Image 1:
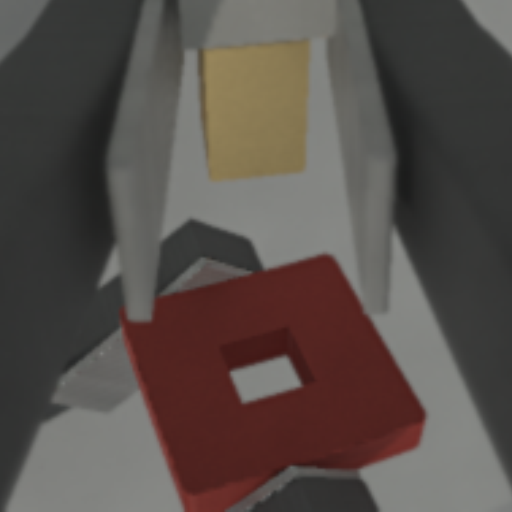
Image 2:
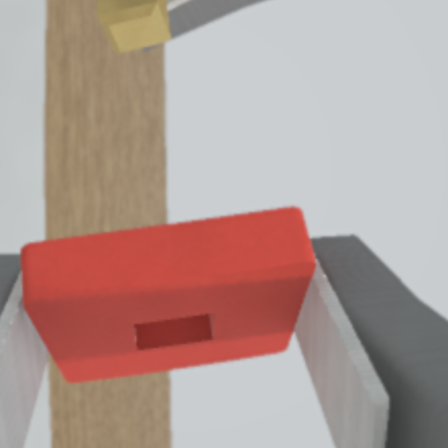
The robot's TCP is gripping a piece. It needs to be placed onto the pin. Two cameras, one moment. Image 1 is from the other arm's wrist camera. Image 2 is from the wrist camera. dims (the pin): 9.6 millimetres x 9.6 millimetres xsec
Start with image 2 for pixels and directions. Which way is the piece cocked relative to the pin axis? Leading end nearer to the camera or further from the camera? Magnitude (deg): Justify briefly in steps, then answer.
If it were straight, the piece would be seen about 68° from end-on
It's seen about 67° from end-on
Its rear end leans 68 - 67 = 1° nearer to the camera, so its leading end points further from the camera
Final answer: further, 1 degree
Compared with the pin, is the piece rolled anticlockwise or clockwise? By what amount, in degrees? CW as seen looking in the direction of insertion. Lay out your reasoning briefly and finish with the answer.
Across its leading end, its midline runs from x=43, y=297 to x=288, y=263
Matched to the pin, that would run from x=50, y=307 to x=288, y=252
So it's rolled about 12° clockwise
Final answer: clockwise, 12 degrees
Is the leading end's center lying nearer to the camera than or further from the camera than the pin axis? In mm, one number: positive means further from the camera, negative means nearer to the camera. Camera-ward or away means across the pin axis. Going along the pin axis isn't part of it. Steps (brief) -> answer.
Image 2: leading end at x=166, y=281, pin at x=135, y=34
Image 1: leading end at x=266, y=363, pin at x=251, y=153
Let g be the gap along the axis, d the offset away from image 2's camera, and s the offset to the right in image 2
s ≈ 0.9 mm
In image 2 it looks 31.8 mm out along the axis: 0.75 g + 0.66 d = 31.8
In image 1 it looks 1.7 mm across the axis (right is positive): 0.94 d + 0.33 s = 1.7
Solving: g = 41.1 mm, d = 1.5 mm
Final answer: +1.5
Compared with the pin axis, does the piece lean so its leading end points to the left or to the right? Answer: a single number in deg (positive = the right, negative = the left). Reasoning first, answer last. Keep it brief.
Leading end at x=166, y=281
10 mm back along its center line: x=177, y=353
If it were straight, that would be at x=174, y=354
The difference has a component of 3.4 px to the right
At about 8.03 px/mm, that's 3.4 / 8.03 = 0.4 mm
Its rear end leans asin(0.4 / 10) = 2° that way, so its leading end points to the left
Final answer: -2
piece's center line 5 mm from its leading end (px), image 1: x=266, y=383
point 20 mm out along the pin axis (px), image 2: x=145, y=140
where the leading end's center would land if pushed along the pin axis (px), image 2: x=142, y=40
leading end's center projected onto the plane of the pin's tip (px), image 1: x=267, y=155
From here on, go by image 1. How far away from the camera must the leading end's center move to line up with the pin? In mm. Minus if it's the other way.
+0.3
